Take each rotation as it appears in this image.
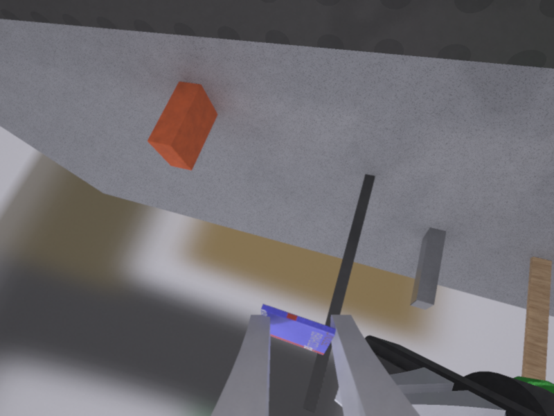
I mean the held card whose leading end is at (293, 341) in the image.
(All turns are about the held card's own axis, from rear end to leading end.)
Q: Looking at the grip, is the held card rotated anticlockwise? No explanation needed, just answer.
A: No
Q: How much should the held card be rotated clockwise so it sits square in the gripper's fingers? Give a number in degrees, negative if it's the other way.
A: -19
